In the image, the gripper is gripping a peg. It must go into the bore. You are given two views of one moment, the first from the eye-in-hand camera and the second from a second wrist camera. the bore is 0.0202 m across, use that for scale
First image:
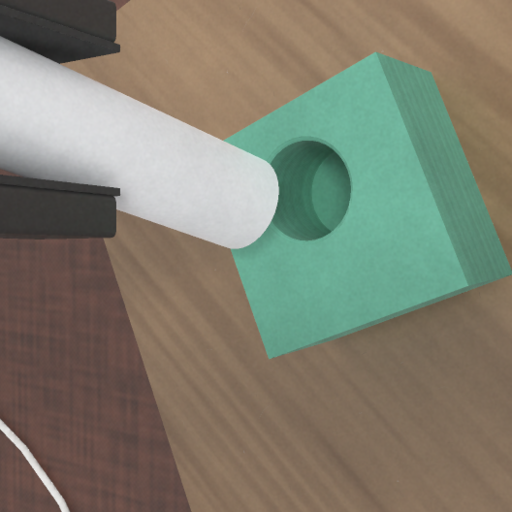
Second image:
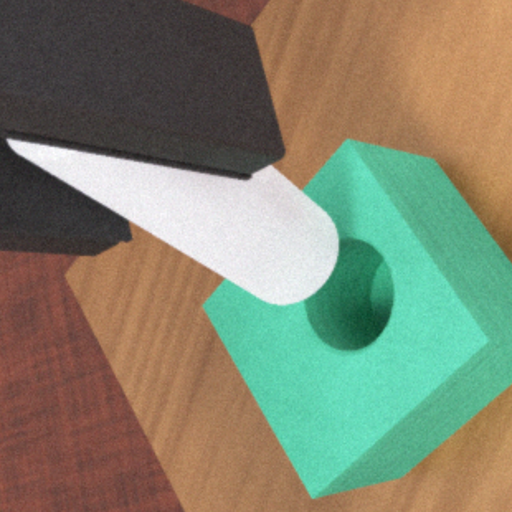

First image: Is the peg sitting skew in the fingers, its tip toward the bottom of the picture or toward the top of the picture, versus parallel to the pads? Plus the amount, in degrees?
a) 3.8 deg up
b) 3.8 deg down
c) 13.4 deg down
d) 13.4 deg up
c
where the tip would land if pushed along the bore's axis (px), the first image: [270, 205]
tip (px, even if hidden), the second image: [294, 256]

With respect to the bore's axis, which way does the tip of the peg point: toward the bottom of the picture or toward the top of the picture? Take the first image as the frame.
down
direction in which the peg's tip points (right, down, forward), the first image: [0.71, 0.23, 0.67]
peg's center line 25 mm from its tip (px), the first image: [154, 166]
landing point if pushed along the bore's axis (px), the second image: [322, 258]

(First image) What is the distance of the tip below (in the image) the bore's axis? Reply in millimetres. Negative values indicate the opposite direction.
3

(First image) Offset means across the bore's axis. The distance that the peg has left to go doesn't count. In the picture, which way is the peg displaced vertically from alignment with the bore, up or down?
Down
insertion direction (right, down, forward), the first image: [0.57, -0.06, 0.82]
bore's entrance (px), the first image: [303, 190]

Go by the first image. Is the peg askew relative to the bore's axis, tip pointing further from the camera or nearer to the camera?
nearer
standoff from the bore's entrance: 8 mm

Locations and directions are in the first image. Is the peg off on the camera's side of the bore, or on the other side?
the other side

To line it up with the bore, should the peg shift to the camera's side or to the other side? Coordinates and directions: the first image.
the camera's side
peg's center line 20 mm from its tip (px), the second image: [237, 214]
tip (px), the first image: [249, 205]
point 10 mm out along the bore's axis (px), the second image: [308, 293]
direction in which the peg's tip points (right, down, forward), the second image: [0.40, 0.27, 0.87]
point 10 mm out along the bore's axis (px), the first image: [277, 190]
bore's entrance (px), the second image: [344, 294]
